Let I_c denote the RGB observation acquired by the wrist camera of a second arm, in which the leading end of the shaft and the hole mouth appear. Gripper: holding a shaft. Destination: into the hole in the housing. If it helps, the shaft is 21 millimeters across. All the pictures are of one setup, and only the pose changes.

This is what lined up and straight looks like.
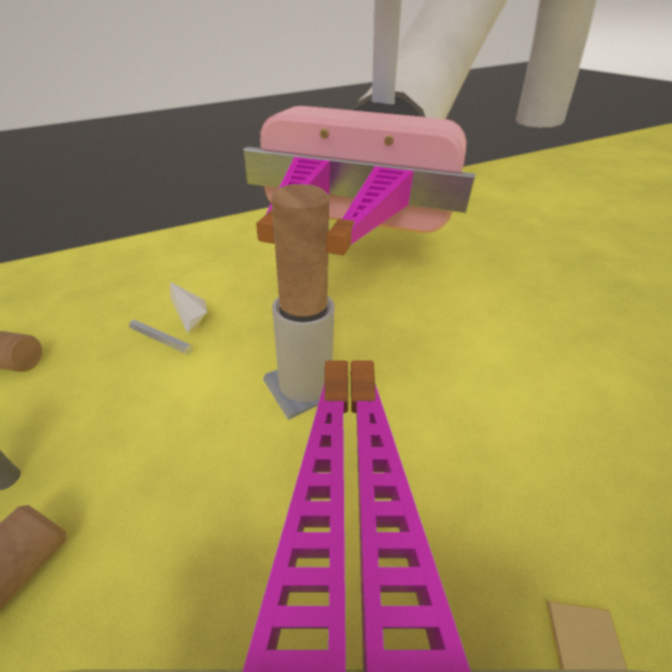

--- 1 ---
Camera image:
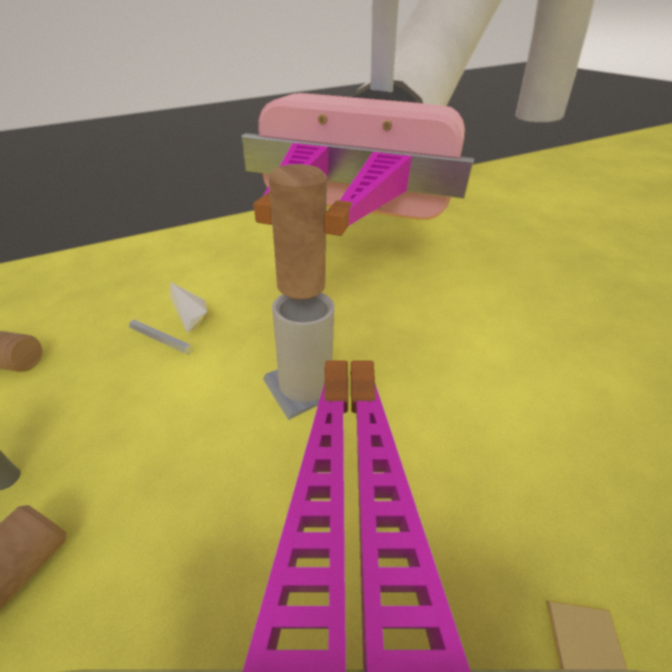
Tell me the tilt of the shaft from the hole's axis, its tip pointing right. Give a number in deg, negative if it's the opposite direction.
0
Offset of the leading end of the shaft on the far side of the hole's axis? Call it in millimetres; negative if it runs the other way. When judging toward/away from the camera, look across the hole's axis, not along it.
4.7
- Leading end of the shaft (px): (301, 288)

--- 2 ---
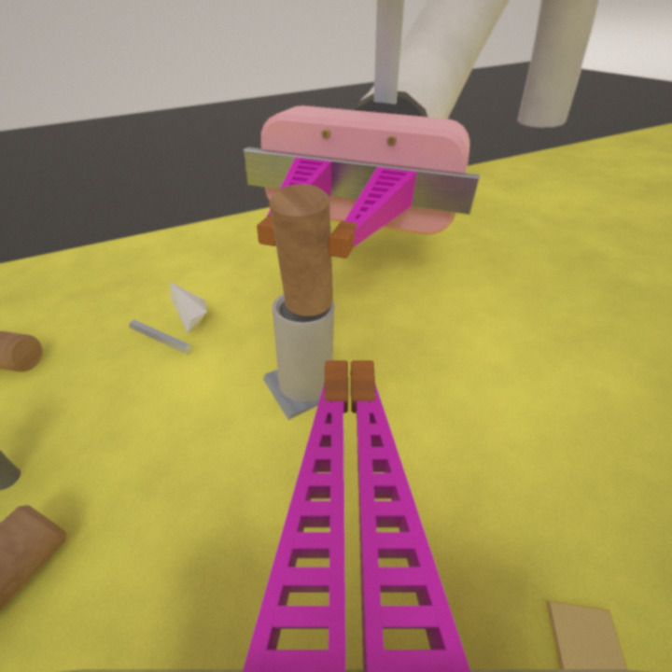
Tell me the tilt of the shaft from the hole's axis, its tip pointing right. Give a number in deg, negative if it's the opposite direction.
4
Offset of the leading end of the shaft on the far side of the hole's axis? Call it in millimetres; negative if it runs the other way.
0.5
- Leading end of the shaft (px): (309, 302)

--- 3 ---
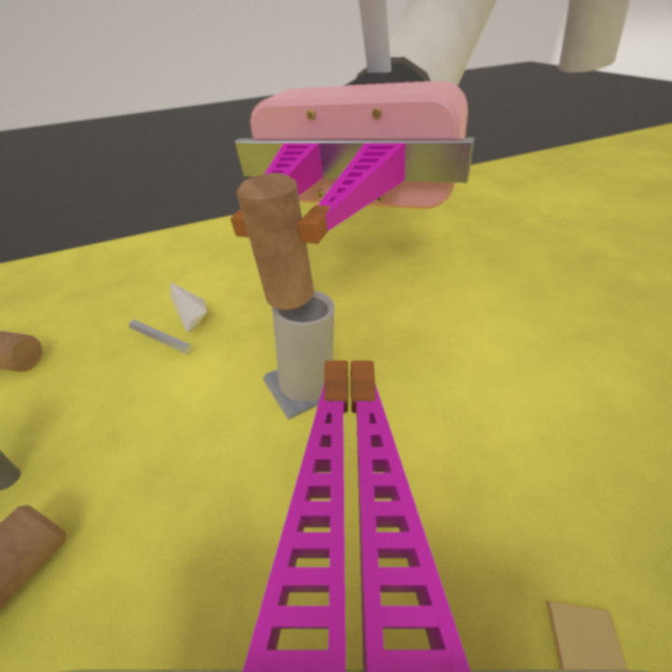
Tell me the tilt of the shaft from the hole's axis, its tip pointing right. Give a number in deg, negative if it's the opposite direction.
8
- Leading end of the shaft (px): (290, 297)

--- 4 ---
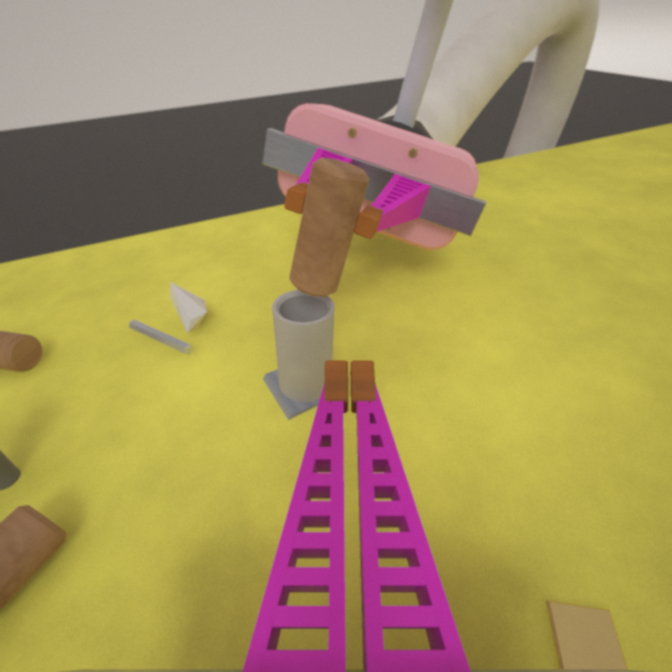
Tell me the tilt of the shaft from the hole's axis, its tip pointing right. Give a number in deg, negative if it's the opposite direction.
-13
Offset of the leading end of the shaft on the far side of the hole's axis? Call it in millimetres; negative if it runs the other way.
1.2
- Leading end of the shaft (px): (312, 286)
